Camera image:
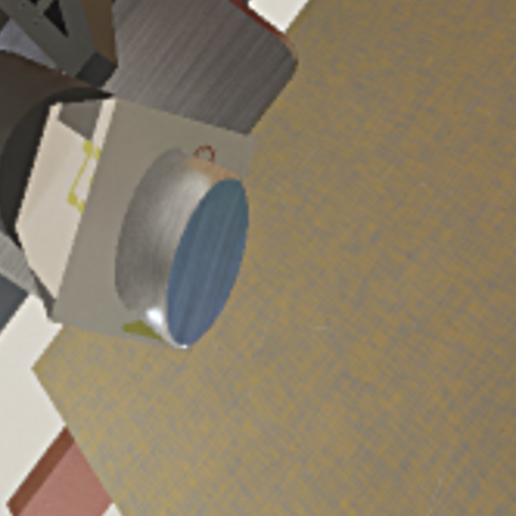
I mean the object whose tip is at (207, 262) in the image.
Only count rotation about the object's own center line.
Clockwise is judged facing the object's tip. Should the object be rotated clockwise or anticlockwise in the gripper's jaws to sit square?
Clockwise
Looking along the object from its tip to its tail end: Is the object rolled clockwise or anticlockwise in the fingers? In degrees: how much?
Anticlockwise, 19°
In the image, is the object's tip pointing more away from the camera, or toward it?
Toward
